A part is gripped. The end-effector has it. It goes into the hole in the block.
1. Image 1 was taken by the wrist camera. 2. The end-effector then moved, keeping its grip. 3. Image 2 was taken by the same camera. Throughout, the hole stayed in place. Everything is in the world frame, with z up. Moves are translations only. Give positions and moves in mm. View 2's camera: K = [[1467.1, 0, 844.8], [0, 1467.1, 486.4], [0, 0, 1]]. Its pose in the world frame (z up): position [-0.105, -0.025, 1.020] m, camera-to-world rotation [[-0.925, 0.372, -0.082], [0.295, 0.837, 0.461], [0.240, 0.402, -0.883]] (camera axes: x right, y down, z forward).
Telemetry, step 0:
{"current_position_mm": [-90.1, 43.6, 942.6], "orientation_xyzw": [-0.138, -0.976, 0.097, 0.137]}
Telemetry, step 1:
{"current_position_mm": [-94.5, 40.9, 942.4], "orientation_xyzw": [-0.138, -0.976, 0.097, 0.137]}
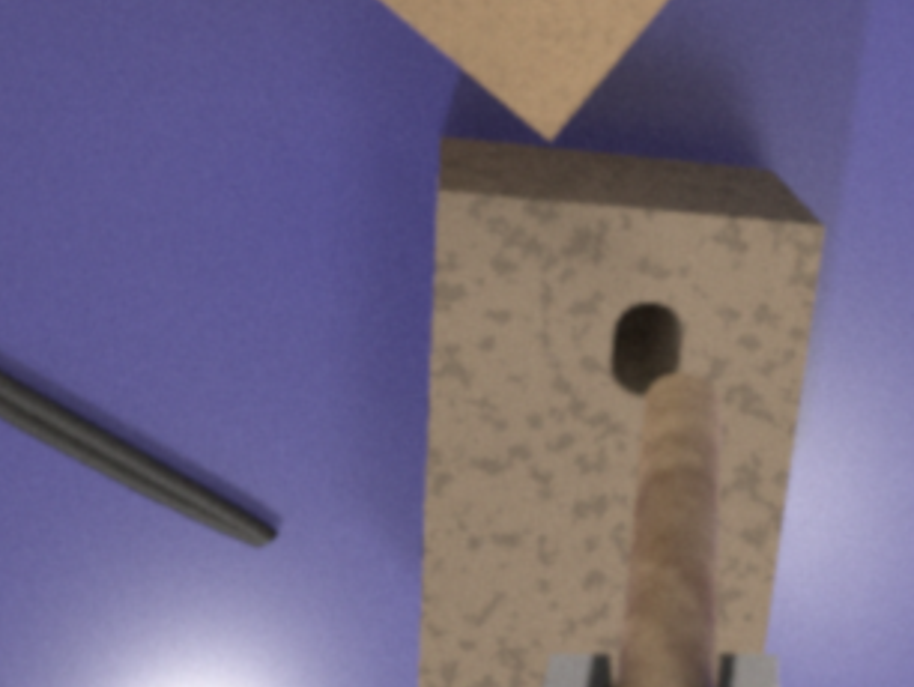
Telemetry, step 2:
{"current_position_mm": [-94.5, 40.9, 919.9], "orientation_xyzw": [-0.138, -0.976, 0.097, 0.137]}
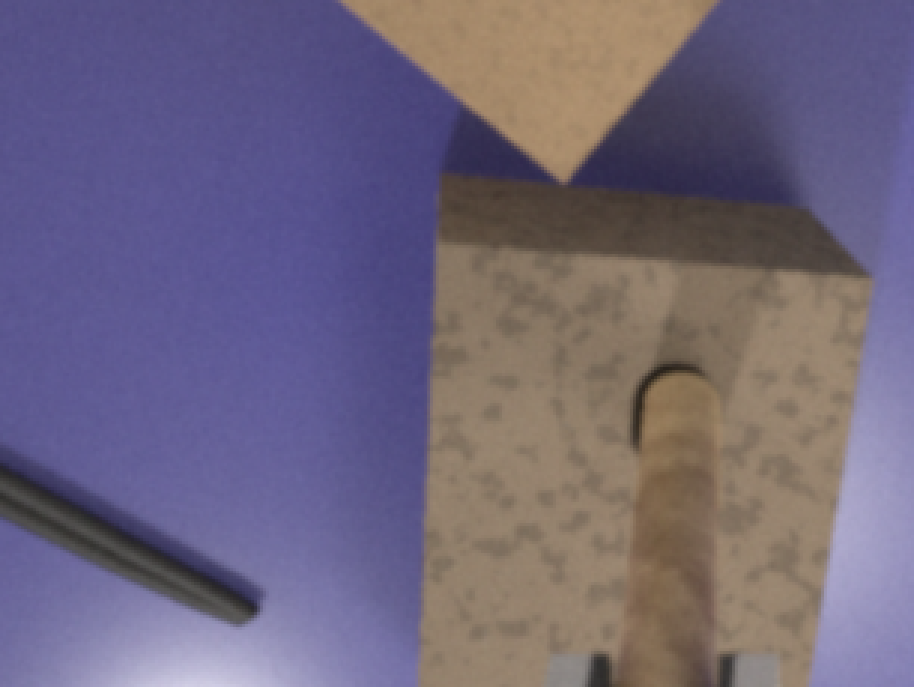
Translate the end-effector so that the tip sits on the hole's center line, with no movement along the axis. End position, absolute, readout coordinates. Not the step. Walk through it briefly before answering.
Now at [-94.5, 40.9, 919.9]
Move by [1.0, 0.5, 0.0]
x: -94.5 + 1.0 = -93.5
y: 40.9 + 0.5 = 41.4
z: 919.9 + 0.0 = 919.9
Final answer: [-93.5, 41.4, 919.9]

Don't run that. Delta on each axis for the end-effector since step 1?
[0.0, 0.0, -22.5]
